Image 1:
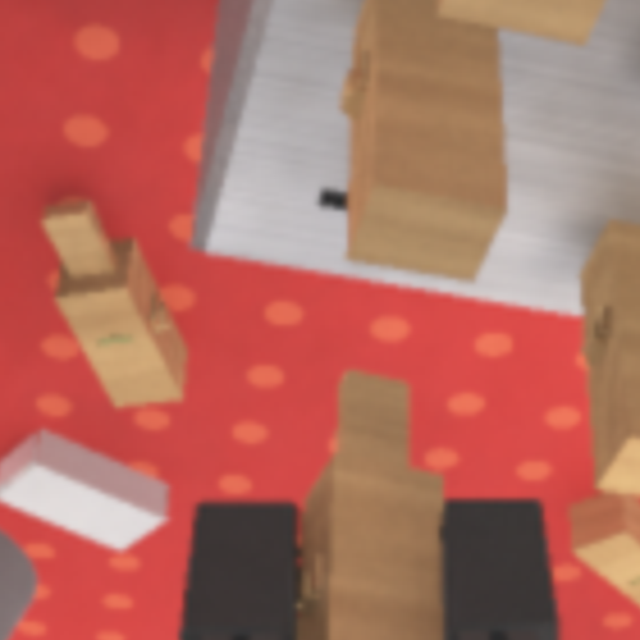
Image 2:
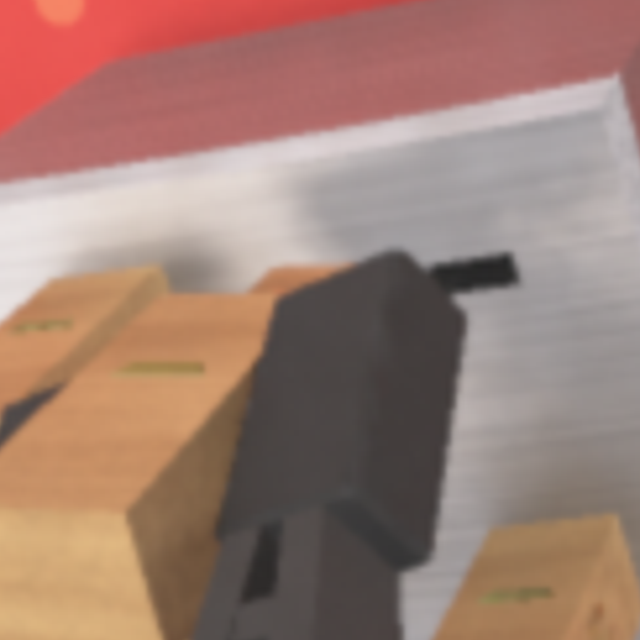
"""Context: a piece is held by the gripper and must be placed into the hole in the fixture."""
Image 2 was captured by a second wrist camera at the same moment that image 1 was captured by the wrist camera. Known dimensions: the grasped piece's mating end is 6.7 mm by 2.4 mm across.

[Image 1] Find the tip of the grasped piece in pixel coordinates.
(373,382)
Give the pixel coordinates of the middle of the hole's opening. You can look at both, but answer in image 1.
(353,203)
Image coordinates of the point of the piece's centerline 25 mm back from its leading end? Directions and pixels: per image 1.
(369,599)
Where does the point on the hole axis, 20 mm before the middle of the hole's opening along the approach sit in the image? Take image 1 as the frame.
(348,358)
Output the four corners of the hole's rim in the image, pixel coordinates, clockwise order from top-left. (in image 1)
(322,187), (390,199), (383,217), (316,206)
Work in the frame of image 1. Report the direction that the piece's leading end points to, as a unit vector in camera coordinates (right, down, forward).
[0.02, -0.80, 0.60]
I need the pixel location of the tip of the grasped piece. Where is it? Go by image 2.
(319,279)
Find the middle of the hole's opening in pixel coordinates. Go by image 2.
(474,274)
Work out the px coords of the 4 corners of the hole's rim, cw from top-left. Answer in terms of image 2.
(426,264), (511,251), (522,284), (437,297)
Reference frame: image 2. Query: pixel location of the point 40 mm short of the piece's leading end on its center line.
(57,582)
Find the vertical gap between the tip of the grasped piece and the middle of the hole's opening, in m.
0.0165 m
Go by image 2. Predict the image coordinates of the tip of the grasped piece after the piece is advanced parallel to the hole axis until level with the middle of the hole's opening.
(393,192)
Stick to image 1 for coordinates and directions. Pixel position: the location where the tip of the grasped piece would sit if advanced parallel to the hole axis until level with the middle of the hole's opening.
(376,257)
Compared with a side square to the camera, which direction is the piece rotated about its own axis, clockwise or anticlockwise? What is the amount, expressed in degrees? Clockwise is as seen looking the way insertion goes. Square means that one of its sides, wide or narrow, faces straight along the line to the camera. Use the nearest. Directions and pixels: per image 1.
Clockwise, 19.2°
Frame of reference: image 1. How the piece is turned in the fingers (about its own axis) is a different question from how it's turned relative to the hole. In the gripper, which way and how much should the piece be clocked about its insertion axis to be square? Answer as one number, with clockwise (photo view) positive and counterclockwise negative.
-20.0°
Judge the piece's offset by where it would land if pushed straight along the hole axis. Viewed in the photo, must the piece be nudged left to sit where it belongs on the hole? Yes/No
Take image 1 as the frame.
Yes
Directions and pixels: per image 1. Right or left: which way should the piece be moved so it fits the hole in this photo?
left
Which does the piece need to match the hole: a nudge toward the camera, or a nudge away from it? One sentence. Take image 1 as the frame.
It needs a nudge toward the camera.
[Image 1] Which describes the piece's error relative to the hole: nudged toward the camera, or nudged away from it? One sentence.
It's nudged away from the camera.
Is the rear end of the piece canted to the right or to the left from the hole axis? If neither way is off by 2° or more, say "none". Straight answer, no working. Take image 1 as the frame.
none
